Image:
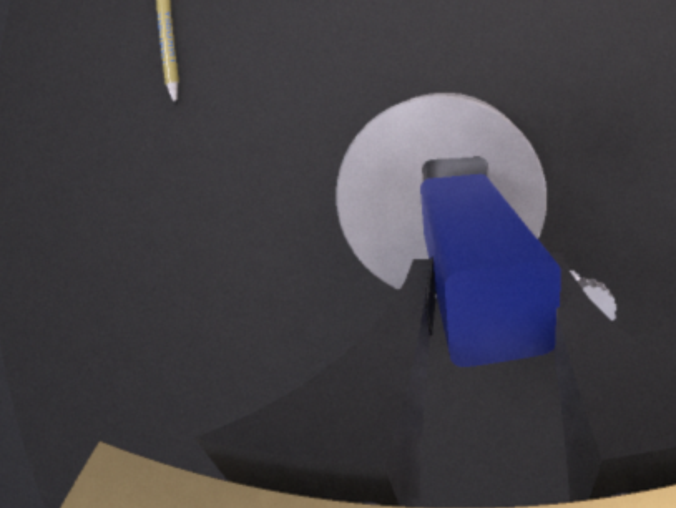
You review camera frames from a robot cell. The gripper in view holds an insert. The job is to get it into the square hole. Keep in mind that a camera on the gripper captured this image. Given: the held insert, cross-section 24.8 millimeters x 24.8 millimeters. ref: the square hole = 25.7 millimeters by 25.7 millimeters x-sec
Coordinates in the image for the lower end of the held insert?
x=456, y=209
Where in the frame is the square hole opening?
x=456, y=190
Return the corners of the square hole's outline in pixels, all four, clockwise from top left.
x=421, y=160, x=487, y=156, x=490, y=219, x=426, y=223
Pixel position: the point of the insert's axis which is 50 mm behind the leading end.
x=483, y=269
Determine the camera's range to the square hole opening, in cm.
18.7 cm
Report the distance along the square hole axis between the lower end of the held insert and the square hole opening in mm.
Unclear when looking along the axis: roughly 6 to 25 mm. A look from the side would help.
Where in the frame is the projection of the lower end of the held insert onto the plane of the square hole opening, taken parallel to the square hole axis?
x=457, y=197
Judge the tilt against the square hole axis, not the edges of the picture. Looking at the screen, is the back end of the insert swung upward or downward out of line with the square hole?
downward
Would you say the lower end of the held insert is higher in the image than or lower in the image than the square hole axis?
lower
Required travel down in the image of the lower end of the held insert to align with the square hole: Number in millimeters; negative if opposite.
-2.8
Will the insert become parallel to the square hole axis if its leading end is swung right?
yes
